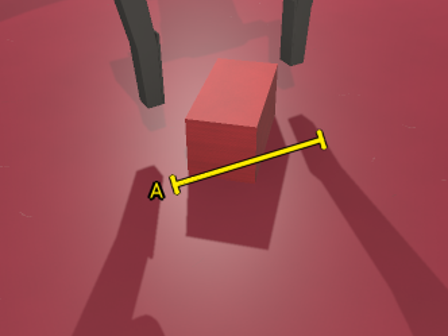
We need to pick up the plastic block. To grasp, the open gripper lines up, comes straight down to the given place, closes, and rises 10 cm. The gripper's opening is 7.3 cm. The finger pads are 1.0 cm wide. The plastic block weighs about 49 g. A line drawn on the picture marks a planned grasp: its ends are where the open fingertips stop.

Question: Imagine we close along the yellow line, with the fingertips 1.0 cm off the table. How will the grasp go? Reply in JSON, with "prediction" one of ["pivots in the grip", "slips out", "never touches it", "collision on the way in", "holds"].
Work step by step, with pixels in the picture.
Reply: Open fingertips: (174, 184) and (321, 139)
Way in: clear.
The fingers overlap it by 2.0 cm from their tips.
They meet a corner or a slope.
That's too steep for friction to hold.
Answer: {"prediction": "slips out"}
